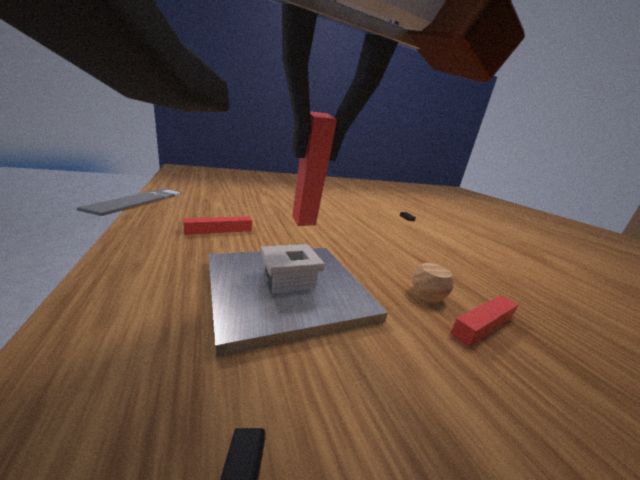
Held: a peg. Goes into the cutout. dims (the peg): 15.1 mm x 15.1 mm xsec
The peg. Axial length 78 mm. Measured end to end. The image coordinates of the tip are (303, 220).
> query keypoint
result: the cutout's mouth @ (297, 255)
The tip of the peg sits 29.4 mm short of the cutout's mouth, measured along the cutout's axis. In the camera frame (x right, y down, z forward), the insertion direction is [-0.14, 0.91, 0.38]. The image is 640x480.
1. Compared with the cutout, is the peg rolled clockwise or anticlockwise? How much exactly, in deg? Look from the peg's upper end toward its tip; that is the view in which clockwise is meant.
0°
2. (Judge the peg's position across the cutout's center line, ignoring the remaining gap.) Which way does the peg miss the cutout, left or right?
right
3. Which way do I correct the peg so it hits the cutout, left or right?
left
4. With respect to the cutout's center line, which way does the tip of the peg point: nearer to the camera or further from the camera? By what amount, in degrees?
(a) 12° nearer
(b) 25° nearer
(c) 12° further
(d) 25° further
c
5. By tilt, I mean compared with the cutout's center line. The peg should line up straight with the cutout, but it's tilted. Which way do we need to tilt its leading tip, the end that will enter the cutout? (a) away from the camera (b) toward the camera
b
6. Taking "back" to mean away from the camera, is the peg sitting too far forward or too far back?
too far back
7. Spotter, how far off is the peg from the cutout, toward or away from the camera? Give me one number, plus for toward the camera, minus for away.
-2.9 mm
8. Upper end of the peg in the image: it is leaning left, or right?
right
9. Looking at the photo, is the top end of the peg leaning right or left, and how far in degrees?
Right, 2°
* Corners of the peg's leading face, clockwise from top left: (292, 216), (309, 215), (315, 225), (297, 226)
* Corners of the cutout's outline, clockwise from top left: (285, 251), (303, 250), (309, 259), (291, 260)
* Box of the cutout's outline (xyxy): [285, 250, 309, 260]
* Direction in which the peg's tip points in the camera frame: [-0.17, 0.81, 0.56]
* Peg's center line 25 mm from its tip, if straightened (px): (307, 189)
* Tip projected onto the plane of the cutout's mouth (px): (299, 253)
